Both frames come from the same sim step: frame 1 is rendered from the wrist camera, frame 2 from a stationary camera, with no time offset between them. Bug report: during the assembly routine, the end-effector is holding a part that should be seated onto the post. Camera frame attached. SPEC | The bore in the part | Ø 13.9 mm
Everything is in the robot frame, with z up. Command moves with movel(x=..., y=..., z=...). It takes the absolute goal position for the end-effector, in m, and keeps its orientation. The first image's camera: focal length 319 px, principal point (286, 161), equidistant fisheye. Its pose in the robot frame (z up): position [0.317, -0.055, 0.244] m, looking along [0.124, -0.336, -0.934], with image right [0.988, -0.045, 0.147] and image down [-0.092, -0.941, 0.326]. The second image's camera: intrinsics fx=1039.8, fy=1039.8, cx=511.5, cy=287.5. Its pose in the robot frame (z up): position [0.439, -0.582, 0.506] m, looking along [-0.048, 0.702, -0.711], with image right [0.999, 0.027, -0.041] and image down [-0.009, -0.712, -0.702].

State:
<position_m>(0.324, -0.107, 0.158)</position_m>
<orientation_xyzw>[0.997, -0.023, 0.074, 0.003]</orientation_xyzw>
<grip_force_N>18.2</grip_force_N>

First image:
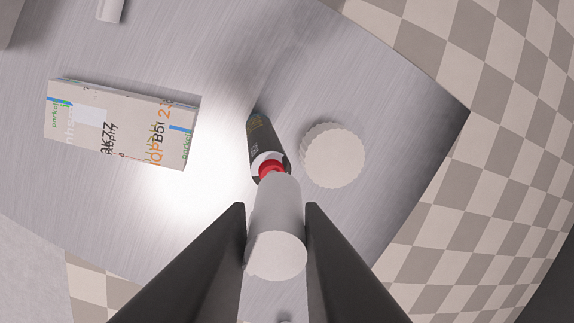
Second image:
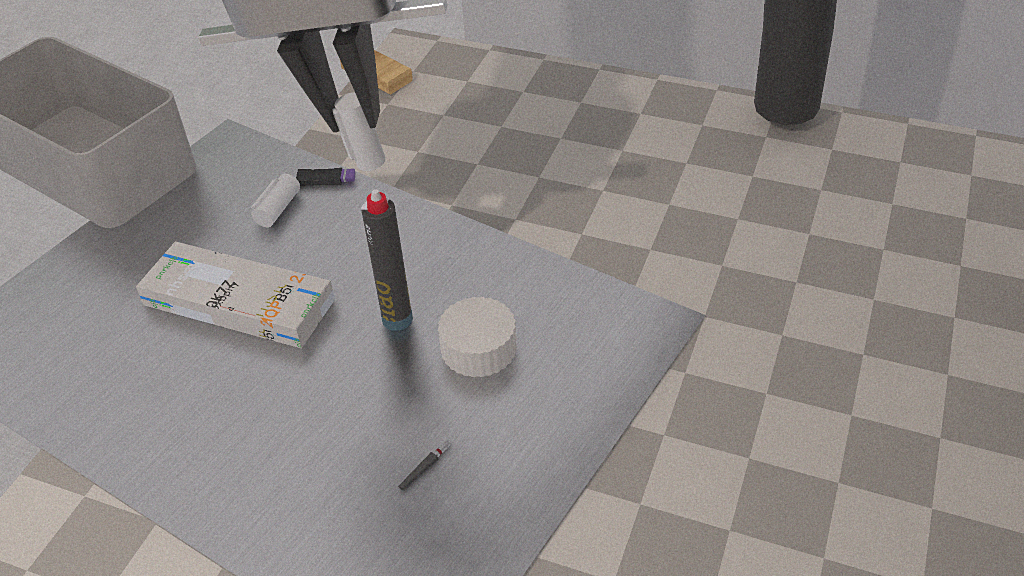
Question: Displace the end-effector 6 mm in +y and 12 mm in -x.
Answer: movel(x=0.312, y=-0.101, z=0.158)
